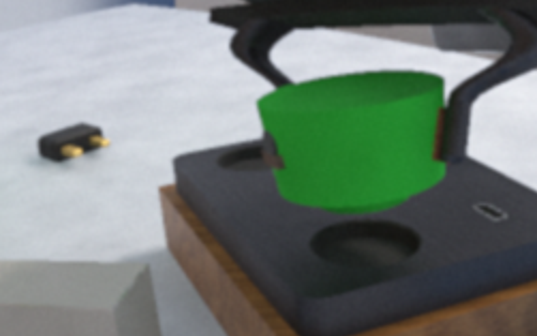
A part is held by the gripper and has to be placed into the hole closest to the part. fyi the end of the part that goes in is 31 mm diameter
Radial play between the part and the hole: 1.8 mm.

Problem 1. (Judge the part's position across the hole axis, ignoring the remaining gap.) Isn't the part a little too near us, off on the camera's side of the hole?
No

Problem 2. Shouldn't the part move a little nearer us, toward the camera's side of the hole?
Yes

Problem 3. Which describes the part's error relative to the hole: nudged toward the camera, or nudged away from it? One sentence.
It's nudged away from the camera.

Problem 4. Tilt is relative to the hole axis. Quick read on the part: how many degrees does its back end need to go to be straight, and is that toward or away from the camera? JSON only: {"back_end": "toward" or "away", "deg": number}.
{"back_end": "toward", "deg": 3}

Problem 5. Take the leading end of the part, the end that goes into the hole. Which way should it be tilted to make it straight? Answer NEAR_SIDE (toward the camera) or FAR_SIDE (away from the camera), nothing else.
FAR_SIDE

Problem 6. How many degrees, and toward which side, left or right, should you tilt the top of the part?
5 degrees, right

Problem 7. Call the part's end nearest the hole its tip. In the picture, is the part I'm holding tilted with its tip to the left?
No

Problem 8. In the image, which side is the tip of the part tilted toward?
Right
